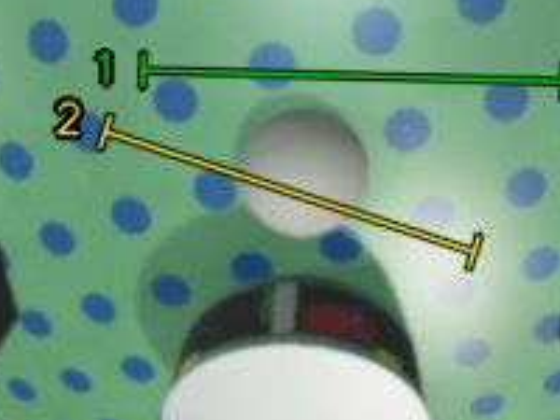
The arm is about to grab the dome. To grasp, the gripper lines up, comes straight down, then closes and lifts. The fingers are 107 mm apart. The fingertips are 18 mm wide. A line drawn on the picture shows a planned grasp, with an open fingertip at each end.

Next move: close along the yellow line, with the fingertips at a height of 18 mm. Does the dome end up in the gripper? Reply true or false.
false
